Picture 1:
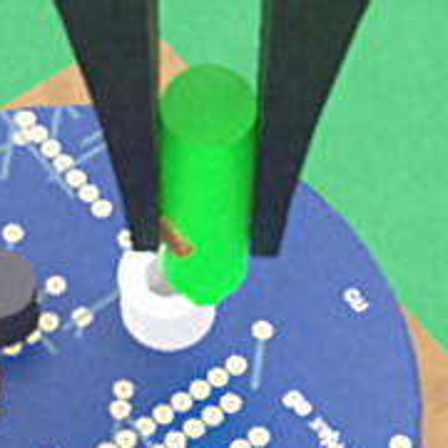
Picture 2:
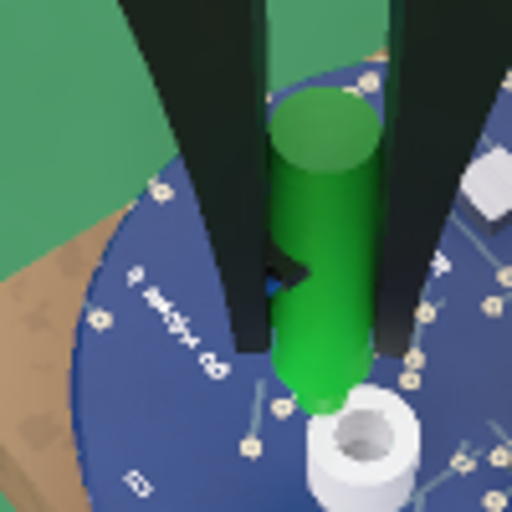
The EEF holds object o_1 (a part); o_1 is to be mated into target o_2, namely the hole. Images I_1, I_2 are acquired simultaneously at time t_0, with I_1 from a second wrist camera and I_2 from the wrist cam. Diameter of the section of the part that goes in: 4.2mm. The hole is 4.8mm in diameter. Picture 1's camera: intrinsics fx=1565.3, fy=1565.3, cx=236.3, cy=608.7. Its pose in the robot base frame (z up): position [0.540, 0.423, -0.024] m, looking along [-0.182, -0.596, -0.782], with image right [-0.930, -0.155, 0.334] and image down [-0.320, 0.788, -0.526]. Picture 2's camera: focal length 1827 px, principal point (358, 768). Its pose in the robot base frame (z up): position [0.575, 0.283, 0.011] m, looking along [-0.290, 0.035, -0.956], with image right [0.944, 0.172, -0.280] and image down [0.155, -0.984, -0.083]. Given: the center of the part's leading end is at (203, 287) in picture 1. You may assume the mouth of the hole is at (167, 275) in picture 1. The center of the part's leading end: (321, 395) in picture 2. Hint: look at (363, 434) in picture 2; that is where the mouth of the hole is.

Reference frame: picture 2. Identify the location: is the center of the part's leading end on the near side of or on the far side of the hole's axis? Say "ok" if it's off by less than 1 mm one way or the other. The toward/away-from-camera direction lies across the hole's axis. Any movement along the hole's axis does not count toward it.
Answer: Far side
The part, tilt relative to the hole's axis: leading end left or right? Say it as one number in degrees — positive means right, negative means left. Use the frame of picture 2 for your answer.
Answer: 0
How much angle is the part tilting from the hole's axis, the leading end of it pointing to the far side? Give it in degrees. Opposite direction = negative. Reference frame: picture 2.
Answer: -4
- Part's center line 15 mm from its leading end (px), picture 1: (205, 203)
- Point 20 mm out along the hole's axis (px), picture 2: (373, 287)
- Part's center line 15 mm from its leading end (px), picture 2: (323, 270)
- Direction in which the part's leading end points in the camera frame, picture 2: [-0.03, 0.40, 0.92]
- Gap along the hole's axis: 0.18 cm
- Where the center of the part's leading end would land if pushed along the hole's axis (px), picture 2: (321, 407)
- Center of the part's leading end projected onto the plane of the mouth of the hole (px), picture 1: (203, 298)
